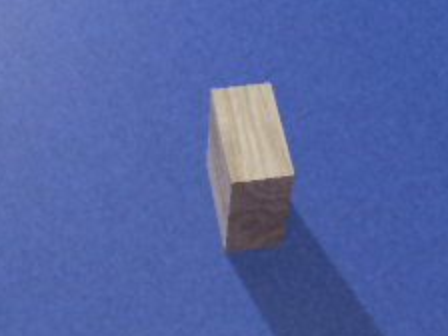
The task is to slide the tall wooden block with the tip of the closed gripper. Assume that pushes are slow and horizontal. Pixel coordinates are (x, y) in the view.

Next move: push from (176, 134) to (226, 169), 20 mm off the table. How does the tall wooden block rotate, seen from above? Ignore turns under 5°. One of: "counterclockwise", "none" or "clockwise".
clockwise
